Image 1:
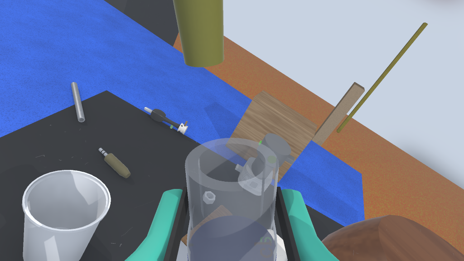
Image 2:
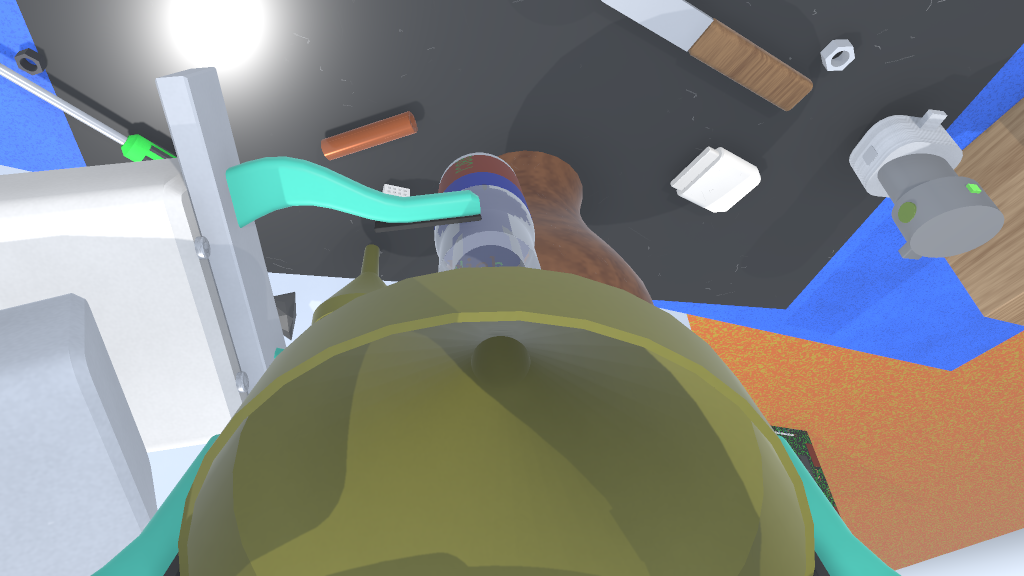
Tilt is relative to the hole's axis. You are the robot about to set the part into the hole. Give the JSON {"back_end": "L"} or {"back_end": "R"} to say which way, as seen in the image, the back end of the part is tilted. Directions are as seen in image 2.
{"back_end": "L"}

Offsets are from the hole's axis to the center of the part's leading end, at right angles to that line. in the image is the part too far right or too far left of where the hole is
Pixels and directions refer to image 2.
too far right

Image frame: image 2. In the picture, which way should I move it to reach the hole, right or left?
left

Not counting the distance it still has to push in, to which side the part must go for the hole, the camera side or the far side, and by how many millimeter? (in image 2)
To the far side, 6.2 mm.

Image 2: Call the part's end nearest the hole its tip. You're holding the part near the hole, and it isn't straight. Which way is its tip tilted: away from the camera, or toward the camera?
away

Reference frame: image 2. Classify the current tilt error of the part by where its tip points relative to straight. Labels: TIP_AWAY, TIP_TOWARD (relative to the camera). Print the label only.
TIP_AWAY
